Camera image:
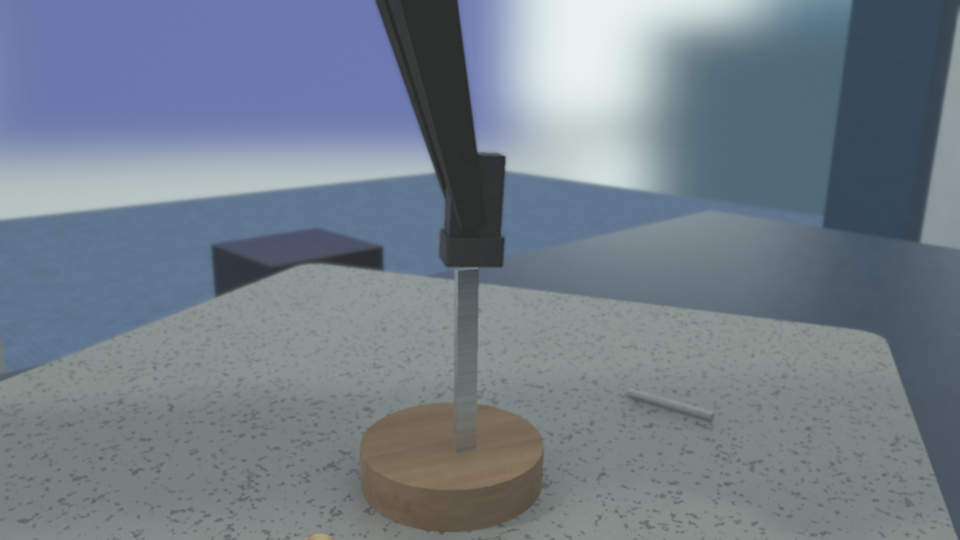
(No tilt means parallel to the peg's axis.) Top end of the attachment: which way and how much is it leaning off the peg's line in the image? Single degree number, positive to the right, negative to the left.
2.4°

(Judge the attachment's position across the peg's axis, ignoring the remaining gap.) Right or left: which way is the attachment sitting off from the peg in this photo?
right
